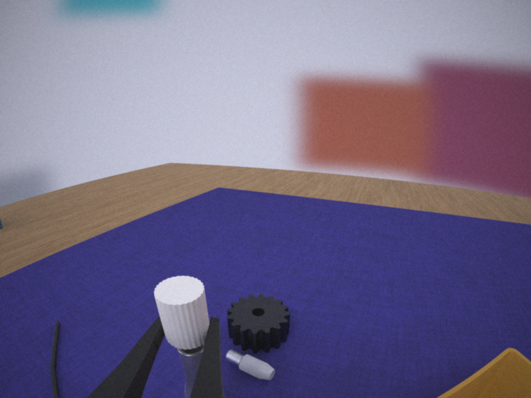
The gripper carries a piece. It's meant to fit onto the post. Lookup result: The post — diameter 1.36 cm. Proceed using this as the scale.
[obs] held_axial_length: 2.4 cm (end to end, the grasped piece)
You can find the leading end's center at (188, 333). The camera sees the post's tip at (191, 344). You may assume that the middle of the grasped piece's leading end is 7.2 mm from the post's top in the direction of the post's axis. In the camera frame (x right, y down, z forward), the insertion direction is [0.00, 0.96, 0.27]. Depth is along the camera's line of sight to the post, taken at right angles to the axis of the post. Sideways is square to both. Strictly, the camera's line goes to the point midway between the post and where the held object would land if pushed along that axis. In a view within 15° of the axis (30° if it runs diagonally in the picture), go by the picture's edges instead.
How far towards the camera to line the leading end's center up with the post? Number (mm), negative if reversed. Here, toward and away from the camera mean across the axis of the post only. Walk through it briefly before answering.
Leading end at (188, 333), post at (191, 344)
Gap along the axis ≈ 7.2 mm
Pushed straight on, it lands at (190, 343)
Its miss has a component of 0.9 px farther from the camera
Scale that way ≈ 1.52 px/mm
Offset = 0.9 / 1.52 = 0.6 mm
=> 0.6
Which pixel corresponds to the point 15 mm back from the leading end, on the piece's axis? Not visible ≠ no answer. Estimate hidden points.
(182, 307)
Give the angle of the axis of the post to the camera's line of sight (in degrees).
44
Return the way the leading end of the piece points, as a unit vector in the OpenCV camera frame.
[0.00, 0.96, 0.28]
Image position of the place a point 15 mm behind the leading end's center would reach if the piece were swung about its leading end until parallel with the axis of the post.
(182, 307)
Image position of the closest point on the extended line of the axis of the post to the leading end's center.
(188, 333)
